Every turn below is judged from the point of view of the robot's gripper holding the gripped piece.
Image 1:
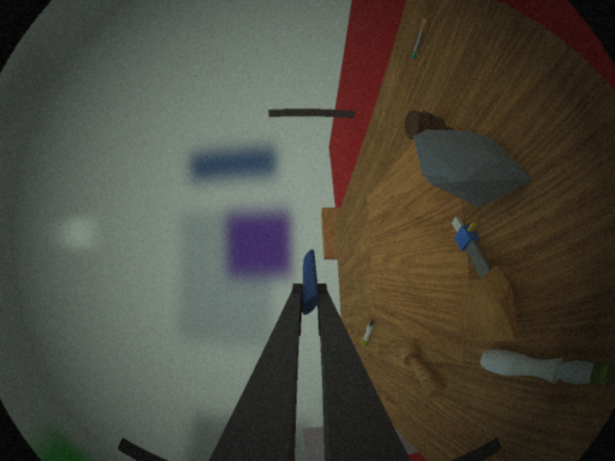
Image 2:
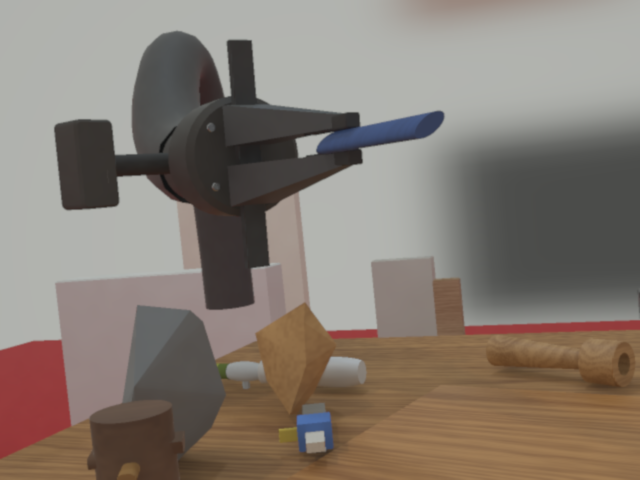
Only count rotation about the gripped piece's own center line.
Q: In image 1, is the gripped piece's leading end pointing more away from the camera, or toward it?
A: away
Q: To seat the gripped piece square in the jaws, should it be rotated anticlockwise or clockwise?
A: anticlockwise
